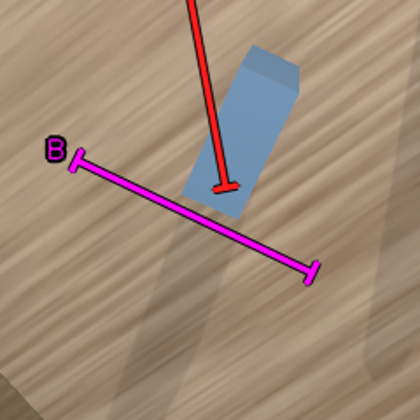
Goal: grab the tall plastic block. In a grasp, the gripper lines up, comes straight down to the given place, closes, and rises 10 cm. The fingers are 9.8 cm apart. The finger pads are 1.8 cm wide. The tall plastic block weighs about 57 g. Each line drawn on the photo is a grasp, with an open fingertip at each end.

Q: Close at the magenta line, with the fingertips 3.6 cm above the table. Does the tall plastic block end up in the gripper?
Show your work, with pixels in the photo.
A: Open fingertips: (76, 160) and (312, 273)
Way in: clear.
Between the pads: nothing. They close 0.6 cm to the side of it.
Answer: No.
